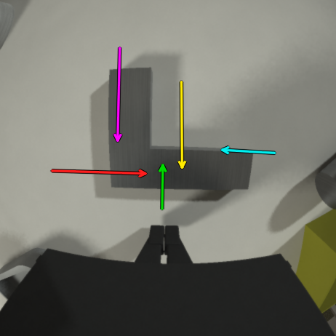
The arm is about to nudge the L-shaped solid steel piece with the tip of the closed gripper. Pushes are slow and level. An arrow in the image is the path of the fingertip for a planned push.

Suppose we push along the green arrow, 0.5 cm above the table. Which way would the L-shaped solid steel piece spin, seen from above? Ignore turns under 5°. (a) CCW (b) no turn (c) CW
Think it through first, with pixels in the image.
The push goes from [162, 208] to [162, 165].
In the image, it goes mostly up.
The center of mass is at [164, 147].
The push's line passes through the center of mass.
Pushing up, through the center of mass, slides it with almost no turn.
Answer: b
